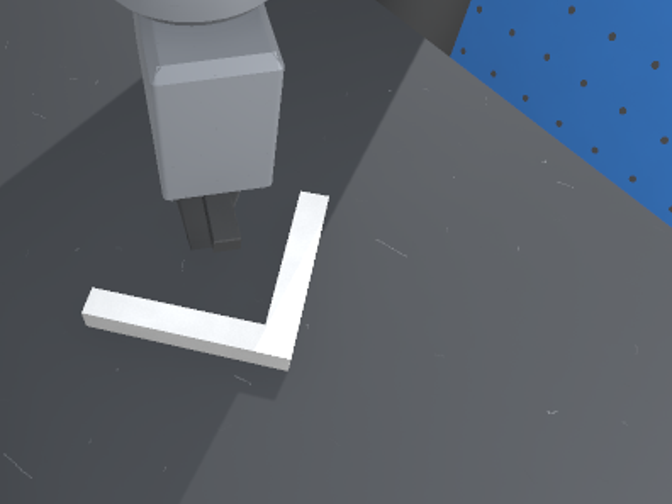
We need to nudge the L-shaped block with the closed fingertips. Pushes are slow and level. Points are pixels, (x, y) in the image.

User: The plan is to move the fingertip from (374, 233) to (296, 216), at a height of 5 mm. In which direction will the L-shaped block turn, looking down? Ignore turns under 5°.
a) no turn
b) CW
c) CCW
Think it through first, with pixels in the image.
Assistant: In the image, it goes mostly left.
The center of mass is at (239, 298).
The push's line passes above the center of mass.
Pushing left, above the center of mass, turns it counterclockwise.
Answer: c
